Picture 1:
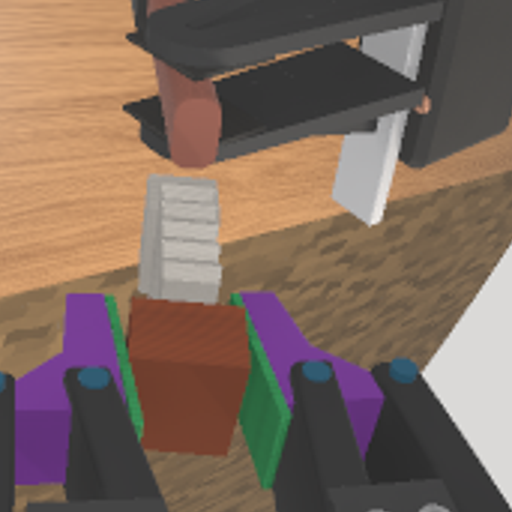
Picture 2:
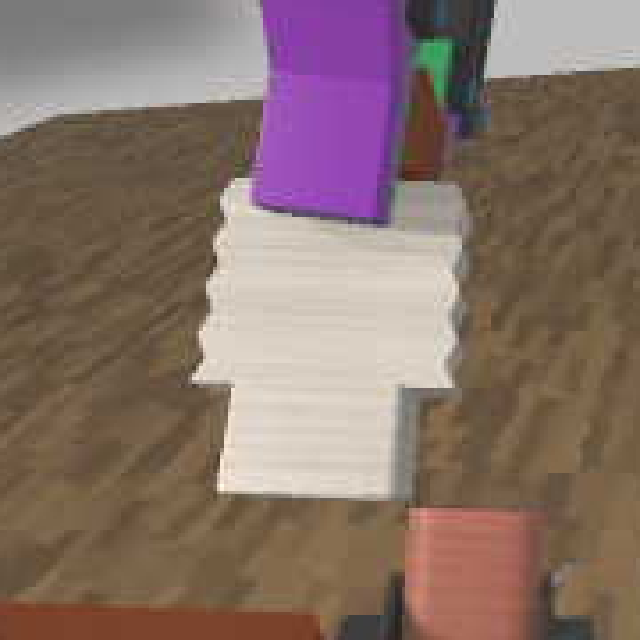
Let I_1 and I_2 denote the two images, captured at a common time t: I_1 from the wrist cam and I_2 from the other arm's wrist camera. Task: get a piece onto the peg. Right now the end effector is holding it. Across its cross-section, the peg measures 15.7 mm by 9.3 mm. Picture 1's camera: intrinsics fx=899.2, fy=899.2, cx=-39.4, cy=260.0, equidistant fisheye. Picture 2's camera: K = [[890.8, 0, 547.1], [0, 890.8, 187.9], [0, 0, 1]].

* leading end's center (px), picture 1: (177, 218)
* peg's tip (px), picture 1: (196, 134)
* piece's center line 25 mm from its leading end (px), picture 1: (179, 296)
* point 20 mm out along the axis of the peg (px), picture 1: (208, 191)
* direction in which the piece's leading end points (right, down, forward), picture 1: [0.17, -0.61, 0.78]
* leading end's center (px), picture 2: (319, 496)
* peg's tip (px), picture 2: (477, 507)
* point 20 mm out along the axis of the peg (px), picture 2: (485, 337)
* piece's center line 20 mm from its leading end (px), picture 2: (337, 331)
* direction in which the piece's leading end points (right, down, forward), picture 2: [-0.03, 0.94, -0.35]
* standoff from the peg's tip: 1 mm
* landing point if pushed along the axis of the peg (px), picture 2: (318, 502)
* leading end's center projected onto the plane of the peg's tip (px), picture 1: (177, 216)
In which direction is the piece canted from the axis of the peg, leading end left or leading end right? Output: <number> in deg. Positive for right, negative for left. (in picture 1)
4
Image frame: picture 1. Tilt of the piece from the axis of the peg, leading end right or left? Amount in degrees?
4° right
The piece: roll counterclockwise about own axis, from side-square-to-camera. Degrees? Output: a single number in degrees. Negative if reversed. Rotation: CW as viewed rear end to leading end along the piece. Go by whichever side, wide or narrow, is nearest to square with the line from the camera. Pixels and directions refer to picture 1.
-8
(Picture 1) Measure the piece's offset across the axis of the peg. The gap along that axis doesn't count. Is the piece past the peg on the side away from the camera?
Yes
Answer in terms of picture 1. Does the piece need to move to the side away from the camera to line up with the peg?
No
